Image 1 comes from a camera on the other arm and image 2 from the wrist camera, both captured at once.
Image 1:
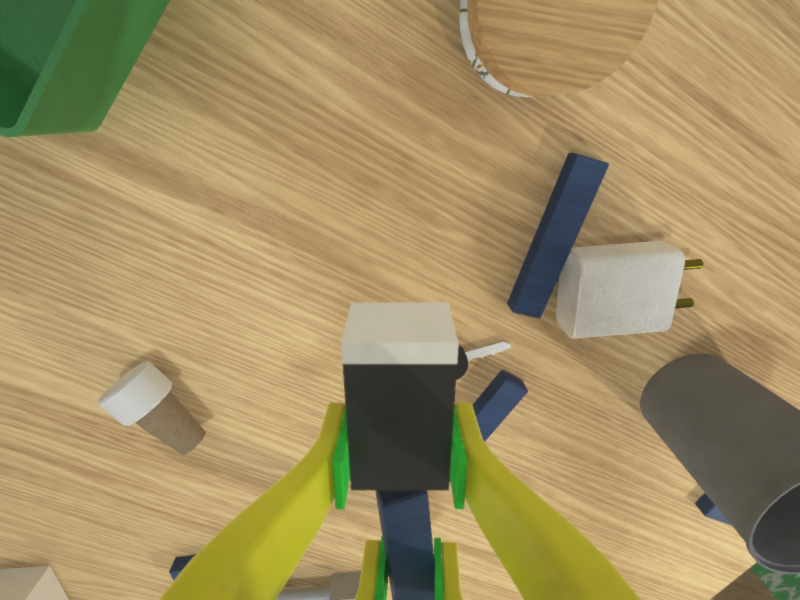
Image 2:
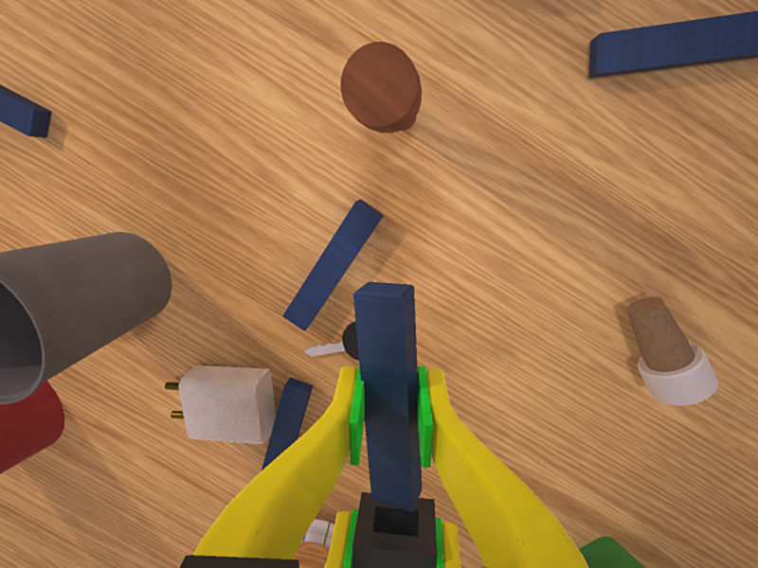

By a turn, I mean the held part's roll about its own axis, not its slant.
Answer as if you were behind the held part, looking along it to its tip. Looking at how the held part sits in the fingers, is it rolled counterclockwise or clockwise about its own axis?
Clockwise
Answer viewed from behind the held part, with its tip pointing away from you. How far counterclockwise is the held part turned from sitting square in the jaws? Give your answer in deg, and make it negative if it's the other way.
-20.3
